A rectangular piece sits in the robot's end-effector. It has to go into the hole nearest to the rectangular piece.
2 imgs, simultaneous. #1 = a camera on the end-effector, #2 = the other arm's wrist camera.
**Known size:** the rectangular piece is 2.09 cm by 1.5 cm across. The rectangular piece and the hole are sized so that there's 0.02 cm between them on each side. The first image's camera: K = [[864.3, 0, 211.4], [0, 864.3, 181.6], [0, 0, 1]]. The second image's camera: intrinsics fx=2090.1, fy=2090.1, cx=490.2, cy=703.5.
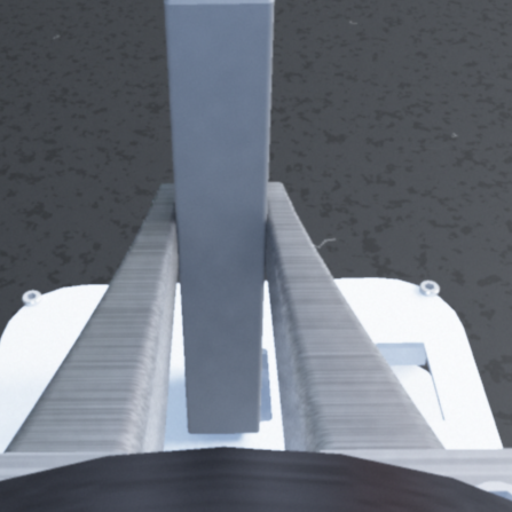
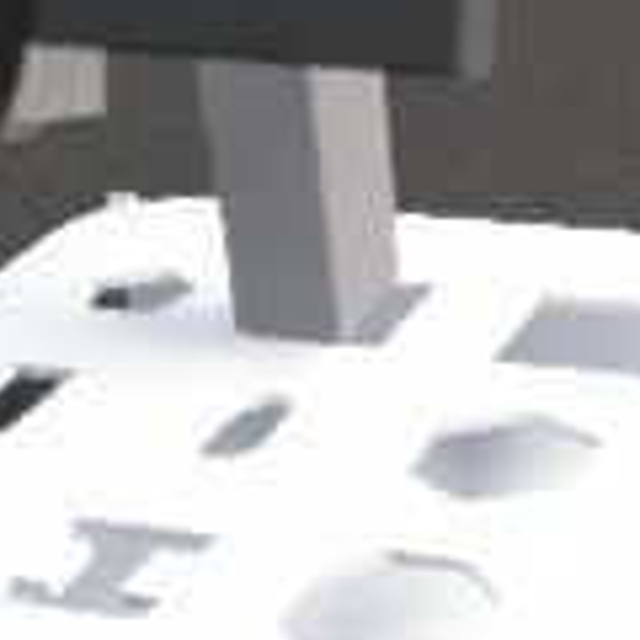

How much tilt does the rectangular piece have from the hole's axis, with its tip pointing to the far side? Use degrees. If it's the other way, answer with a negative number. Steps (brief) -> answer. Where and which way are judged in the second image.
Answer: Tip at [320, 308]
20 mm back along its center line: [303, 162]
If it were straight, that would be at [304, 158]
The difference has a component of 3.6 px to the near side
At about 2.68 px/mm, that's 3.6 / 2.68 = 1.3 mm
Its rear end leans asin(1.3 / 20) = 4° that way, so its tip points to the far side
=> 4

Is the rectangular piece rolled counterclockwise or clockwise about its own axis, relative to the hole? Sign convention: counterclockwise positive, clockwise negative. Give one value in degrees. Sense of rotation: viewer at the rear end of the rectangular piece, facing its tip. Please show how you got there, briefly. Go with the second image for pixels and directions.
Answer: Across its tip, its midline runs from [275, 302] to [367, 313]
Matched to the hole, that would run from [275, 302] to [367, 313]
So it's rolled about 0°
=> 0

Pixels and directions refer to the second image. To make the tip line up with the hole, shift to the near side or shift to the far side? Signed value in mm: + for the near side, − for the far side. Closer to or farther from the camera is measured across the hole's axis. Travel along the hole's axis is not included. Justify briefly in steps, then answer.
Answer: The second image: tip at [320, 308], hole at [356, 310]
The first image: tip at [223, 395], hole at [235, 383]
Let g be the gap along the axis, d the offset away from the second image's camera, and s the offset to the right in the second image
s ≈ -4.7 mm
In the second image it looks 0.7 mm out along the axis: 0.92 g + 0.39 d = 0.7
In the first image it looks -2.7 mm across the axis (right is positive): -0.43 d + 0.9 s = -2.7
Solving: g = 2.3 mm, d = -3.6 mm
=> -3.6

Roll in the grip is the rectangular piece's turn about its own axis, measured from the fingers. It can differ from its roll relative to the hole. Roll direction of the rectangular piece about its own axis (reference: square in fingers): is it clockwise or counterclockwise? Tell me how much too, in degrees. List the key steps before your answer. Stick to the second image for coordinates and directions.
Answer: Across its tip, its midline runs from [275, 302] to [367, 313]
Square in the fingers, that would run from [275, 302] to [367, 313]
So it's rolled about 0°
=> 0°
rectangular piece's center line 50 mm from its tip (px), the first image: [221, 222]
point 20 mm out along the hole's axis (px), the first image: [233, 318]
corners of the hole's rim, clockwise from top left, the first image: [201, 349], [267, 347], [272, 421], [200, 423]
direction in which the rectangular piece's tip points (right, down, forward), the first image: [0.02, 0.78, 0.63]
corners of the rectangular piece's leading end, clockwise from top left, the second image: [304, 270], [394, 280], [338, 347], [244, 336]
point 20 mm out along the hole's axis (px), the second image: [342, 163]
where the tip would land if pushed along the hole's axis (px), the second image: [322, 324]
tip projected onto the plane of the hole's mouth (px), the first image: [223, 402]
